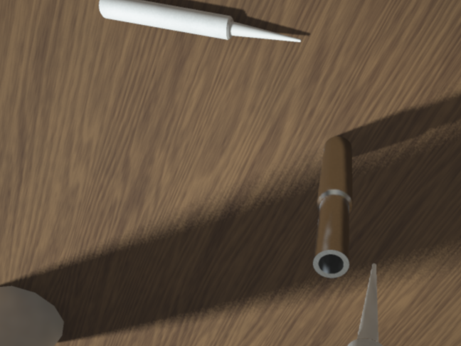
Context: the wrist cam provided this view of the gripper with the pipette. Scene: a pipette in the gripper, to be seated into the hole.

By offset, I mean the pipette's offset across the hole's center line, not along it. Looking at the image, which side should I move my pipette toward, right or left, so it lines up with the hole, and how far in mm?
Left, 17 mm
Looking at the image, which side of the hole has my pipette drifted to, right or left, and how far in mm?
Right, 17 mm
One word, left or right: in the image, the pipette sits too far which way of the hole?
right
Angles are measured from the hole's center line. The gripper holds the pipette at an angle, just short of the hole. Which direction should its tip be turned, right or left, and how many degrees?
Left, 7 degrees
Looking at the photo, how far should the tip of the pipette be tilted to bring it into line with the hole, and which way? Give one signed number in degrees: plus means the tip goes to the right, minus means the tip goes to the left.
-7°
